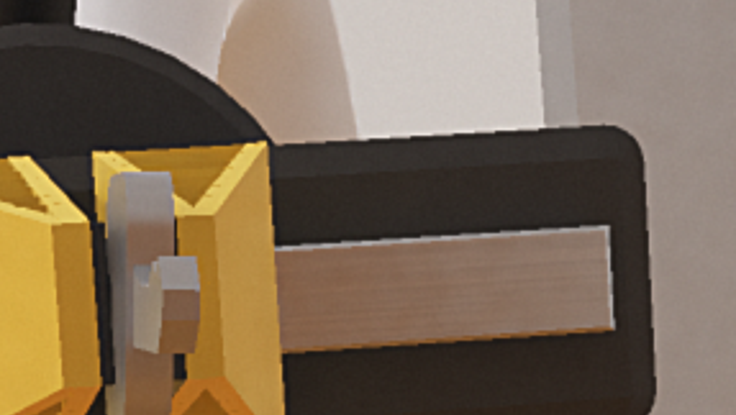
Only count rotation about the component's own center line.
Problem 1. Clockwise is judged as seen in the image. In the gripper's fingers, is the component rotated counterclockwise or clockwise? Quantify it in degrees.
clockwise, 4°
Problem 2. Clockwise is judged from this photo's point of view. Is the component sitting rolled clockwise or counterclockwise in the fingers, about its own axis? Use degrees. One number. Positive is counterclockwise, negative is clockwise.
-4
